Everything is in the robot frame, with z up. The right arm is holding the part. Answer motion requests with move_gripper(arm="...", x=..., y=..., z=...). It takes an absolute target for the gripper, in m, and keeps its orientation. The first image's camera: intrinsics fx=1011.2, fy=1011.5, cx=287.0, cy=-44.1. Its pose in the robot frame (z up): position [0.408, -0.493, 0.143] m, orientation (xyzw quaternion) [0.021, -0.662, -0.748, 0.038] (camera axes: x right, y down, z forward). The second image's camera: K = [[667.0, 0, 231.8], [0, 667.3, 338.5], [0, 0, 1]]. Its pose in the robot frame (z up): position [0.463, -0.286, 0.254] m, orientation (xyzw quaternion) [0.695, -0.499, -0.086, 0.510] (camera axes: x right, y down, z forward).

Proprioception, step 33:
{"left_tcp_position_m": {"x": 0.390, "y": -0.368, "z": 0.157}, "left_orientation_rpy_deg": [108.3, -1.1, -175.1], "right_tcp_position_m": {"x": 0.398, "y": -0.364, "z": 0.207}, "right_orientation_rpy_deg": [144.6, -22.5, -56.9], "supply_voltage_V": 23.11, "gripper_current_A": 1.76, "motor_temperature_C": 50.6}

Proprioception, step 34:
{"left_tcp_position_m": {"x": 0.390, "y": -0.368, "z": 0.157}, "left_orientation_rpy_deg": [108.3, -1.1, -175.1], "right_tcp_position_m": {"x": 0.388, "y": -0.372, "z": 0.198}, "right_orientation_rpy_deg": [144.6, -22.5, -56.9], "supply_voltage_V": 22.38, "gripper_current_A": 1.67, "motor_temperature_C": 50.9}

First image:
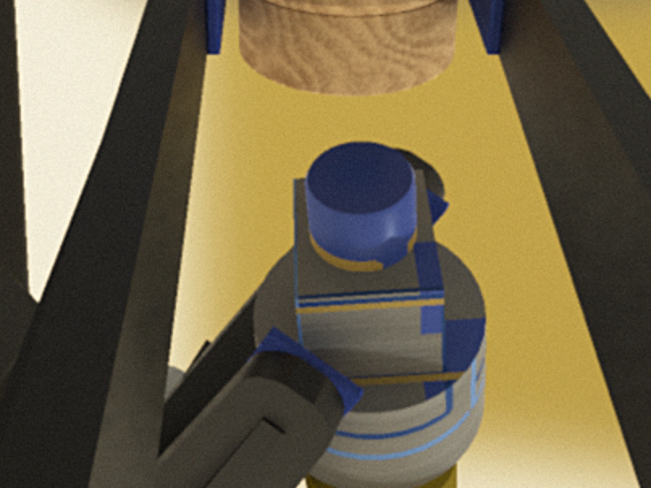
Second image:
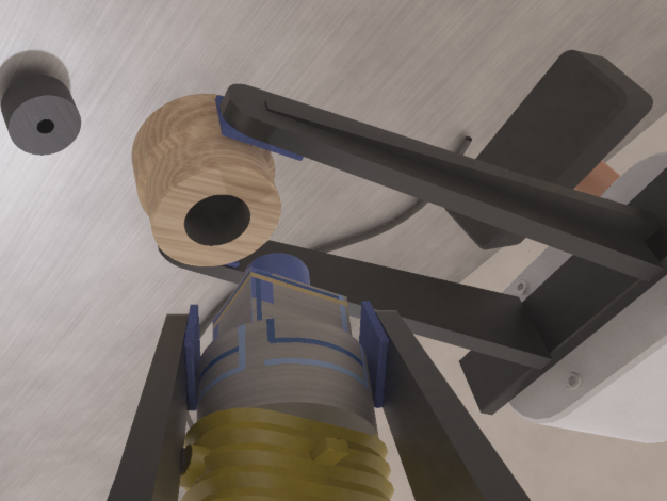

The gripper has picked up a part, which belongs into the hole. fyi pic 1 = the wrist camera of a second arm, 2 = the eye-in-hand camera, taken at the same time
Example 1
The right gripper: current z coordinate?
0.198
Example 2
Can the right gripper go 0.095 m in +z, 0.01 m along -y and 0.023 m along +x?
move_gripper(arm="right", x=0.411, y=-0.382, z=0.293)
